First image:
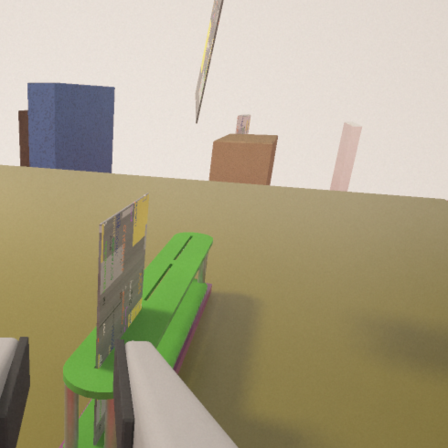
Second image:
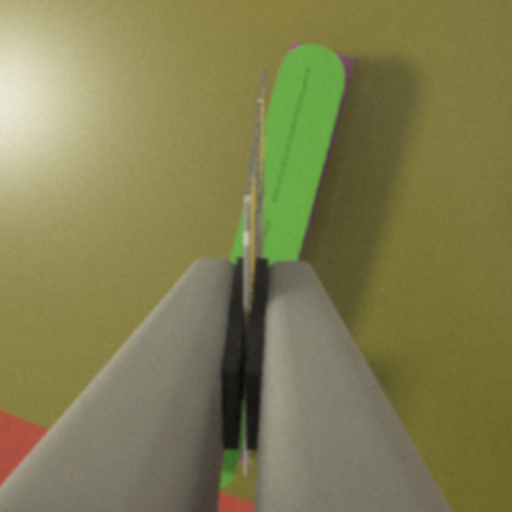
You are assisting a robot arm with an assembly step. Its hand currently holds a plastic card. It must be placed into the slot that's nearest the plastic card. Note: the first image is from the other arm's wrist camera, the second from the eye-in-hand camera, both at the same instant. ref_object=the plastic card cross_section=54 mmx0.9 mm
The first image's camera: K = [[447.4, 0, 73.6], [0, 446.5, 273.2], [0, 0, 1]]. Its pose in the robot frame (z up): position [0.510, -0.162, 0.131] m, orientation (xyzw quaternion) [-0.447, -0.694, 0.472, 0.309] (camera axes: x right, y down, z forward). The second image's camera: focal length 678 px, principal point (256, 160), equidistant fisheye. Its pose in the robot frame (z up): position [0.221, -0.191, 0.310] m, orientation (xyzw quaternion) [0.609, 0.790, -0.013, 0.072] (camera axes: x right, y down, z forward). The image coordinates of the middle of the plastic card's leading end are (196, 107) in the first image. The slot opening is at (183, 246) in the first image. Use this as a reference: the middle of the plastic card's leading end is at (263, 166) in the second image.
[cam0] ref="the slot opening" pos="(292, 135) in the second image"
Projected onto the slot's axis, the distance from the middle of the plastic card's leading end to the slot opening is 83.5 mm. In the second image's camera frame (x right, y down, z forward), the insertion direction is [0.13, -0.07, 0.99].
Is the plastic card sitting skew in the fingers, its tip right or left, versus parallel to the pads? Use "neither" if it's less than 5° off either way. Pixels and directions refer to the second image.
neither

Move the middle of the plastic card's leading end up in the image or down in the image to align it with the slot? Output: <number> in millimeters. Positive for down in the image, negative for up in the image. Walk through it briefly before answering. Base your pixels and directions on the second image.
Tip at (263, 166), slot at (292, 135)
Gap along the axis ≈ 83.5 mm
Pushed straight in, it lands at (288, 150)
Its miss has a component of 15.6 px down in the image
Scale that way ≈ 2.53 px/mm
Offset = 15.6 / 2.53 = 6.2 mm
=> -6.2

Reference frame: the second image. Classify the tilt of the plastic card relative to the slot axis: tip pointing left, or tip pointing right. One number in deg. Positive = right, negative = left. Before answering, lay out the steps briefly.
Tip at (263, 166)
50 mm back along its center line: (255, 253)
If it were straight, that would be at (233, 185)
The difference has a component of 20.7 px right
At about 4.93 px/mm, that's 20.7 / 4.93 = 4.2 mm
Its rear end leans asin(4.2 / 50) = 5° that way, so its tip points left
=> -5

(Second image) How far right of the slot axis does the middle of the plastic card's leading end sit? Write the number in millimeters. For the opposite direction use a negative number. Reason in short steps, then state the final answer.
Tip at (263, 166), slot at (292, 135)
Gap along the axis ≈ 83.5 mm
Pushed straight in, it lands at (288, 150)
Its miss has a component of 3.8 px left
Scale that way ≈ 2.54 px/mm
Offset = 3.8 / 2.54 = 1.5 mm
=> -1.5

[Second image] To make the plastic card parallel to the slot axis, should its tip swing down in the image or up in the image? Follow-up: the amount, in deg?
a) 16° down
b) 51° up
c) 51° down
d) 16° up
a

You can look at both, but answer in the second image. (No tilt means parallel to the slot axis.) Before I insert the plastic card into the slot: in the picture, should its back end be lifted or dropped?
Lifted

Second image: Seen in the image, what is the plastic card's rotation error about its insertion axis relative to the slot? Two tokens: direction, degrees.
anticlockwise 13

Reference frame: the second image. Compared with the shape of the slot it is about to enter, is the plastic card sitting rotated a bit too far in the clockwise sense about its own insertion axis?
No

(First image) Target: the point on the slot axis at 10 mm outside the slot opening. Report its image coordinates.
(185, 231)

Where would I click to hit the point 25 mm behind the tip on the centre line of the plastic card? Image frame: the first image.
(206, 58)

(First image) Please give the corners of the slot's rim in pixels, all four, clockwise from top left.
(190, 235), (193, 236), (176, 259), (173, 259)

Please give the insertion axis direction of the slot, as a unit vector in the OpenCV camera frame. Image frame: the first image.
[-0.01, 0.93, 0.36]

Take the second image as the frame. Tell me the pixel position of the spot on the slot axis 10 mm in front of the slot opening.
(290, 135)

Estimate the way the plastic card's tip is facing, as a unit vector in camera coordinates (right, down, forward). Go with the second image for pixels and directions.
[0.04, -0.35, 0.94]

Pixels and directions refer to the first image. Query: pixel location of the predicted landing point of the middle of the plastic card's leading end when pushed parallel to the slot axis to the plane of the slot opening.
(182, 249)

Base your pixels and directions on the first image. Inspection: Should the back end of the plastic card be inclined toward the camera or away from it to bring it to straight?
The back end should be inclined 16° away from the camera.

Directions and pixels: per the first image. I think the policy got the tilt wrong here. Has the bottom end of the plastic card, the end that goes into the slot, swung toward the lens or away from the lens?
away
